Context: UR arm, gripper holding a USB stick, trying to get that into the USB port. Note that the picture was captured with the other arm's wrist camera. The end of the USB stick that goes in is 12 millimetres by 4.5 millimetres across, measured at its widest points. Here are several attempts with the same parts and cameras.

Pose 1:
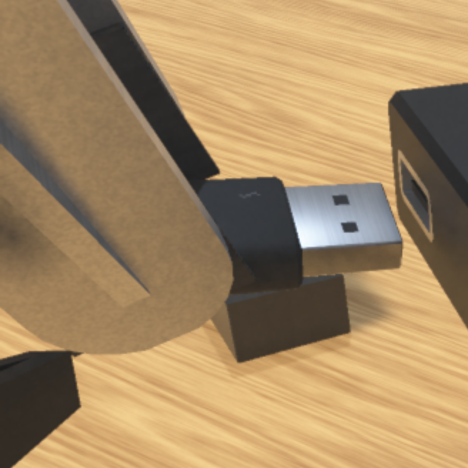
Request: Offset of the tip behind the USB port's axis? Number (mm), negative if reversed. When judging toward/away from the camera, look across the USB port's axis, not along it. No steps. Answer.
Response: 1.8
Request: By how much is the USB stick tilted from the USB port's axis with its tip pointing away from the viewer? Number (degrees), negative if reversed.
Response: 1
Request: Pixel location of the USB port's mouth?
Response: [415, 194]

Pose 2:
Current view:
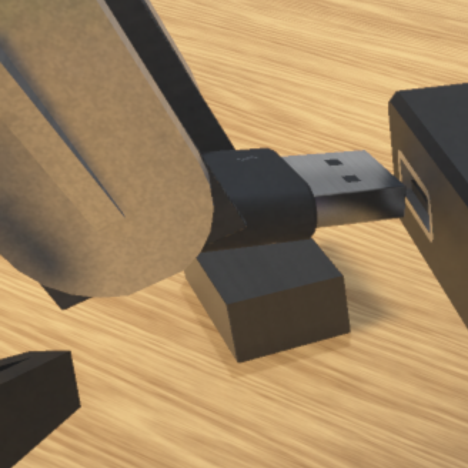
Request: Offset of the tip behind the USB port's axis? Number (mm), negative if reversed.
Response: 4.6
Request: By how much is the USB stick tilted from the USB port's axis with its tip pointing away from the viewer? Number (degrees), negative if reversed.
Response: 13
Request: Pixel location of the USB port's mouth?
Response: [415, 194]

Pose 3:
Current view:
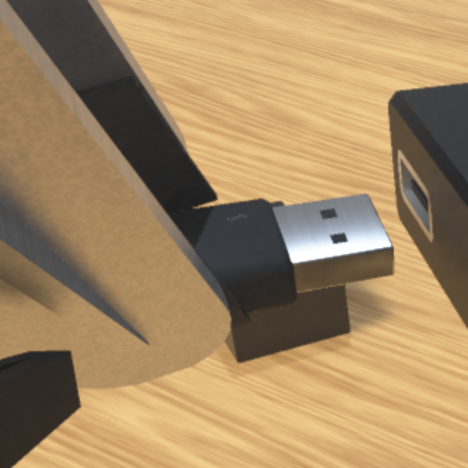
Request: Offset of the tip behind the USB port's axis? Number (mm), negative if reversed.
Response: 2.1
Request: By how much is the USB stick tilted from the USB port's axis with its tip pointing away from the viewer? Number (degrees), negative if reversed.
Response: 0
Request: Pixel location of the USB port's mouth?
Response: [415, 194]

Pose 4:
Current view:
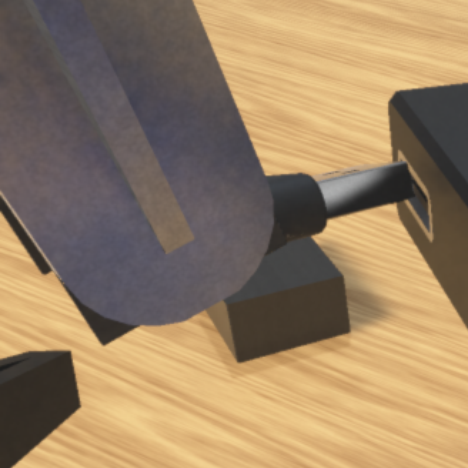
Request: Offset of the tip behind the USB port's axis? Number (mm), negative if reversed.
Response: -1.0
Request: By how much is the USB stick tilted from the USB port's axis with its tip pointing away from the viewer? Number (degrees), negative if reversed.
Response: 15
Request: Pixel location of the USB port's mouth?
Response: [415, 194]

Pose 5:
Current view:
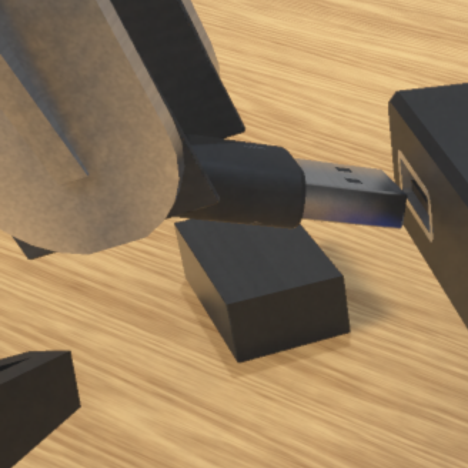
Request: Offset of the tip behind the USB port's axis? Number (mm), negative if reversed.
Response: 0.1
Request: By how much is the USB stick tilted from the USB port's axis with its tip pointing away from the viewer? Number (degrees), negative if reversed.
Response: 5
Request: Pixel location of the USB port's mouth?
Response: [415, 194]

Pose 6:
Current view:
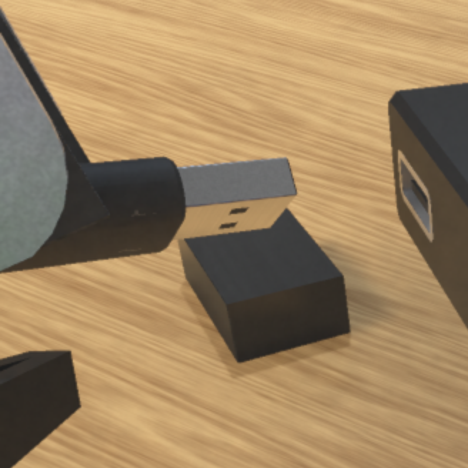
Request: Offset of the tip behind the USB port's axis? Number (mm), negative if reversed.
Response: -4.8
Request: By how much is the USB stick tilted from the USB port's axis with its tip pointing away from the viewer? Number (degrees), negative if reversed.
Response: 12
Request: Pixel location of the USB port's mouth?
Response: [415, 194]

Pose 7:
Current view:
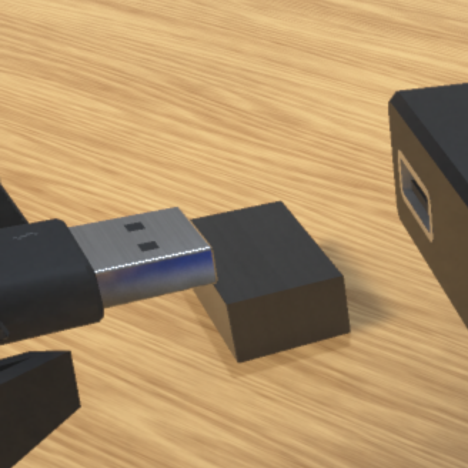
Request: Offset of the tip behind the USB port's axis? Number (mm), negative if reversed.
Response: -2.9
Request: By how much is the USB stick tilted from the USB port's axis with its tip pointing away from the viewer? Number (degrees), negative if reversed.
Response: 10
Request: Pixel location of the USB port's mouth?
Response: [415, 194]

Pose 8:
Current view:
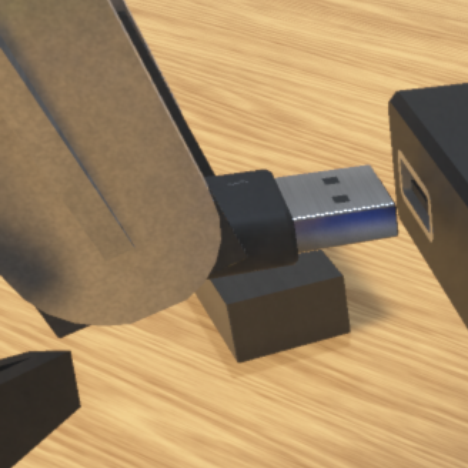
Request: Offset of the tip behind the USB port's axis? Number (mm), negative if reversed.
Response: 0.0
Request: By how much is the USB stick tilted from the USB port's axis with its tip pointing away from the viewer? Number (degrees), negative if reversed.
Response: 0
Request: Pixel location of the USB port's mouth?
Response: [415, 194]
